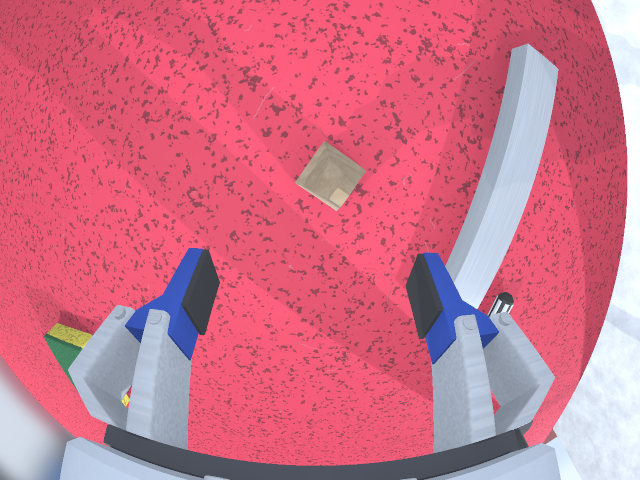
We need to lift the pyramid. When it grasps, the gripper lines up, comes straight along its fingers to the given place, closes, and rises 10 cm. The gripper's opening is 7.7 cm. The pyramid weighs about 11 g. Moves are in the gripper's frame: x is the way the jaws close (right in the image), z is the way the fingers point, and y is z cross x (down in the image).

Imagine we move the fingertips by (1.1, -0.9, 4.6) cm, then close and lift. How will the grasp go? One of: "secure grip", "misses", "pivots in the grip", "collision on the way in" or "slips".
secure grip
